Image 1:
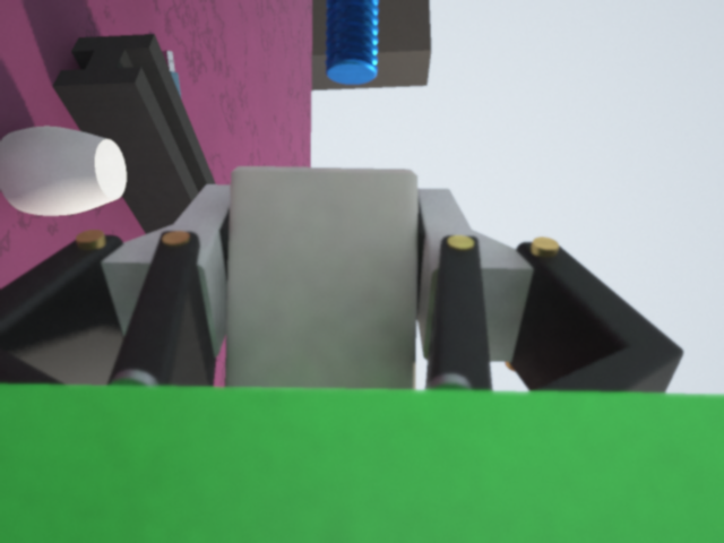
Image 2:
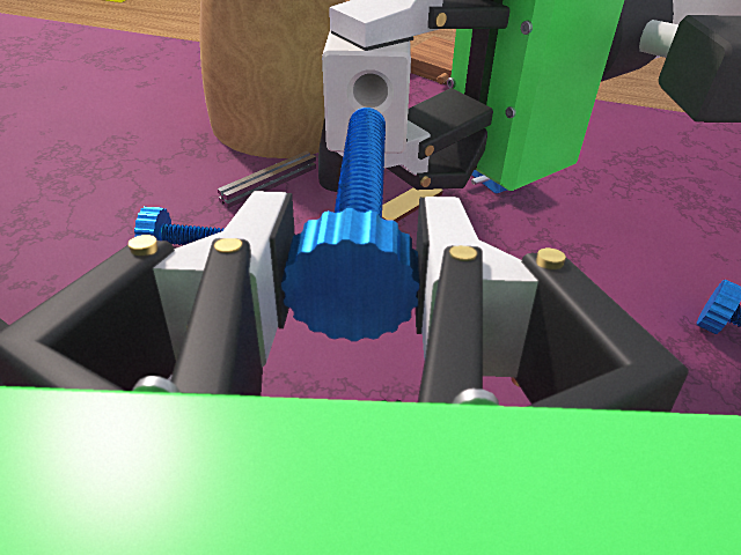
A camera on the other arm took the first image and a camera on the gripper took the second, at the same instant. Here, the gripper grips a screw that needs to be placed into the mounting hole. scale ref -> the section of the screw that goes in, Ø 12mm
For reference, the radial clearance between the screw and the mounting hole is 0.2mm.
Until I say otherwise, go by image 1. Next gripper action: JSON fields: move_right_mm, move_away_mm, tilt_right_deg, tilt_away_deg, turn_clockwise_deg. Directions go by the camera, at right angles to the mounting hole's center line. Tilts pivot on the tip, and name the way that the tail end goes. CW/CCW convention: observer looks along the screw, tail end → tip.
{"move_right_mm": 0.0, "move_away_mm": 0.0, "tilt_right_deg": 0, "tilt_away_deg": 0, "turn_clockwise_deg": 0}

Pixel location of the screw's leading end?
[351, 74]

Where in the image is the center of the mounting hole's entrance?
[349, 181]

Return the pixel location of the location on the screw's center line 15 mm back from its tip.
[352, 9]

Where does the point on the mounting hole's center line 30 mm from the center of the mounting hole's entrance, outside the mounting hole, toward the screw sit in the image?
[351, 49]

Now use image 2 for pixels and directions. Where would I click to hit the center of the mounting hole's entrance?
[370, 93]

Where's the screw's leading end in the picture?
[367, 124]

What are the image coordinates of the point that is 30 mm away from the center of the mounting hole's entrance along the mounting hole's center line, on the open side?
[366, 132]

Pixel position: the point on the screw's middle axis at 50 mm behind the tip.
[358, 215]

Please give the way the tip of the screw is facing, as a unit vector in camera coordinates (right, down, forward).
[0.04, -0.66, 0.75]

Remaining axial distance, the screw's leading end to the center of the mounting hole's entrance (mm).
24 mm

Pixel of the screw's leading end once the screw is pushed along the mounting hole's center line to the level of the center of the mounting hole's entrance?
[370, 93]

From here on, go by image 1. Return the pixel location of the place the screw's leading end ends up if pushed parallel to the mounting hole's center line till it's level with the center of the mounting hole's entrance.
[349, 181]
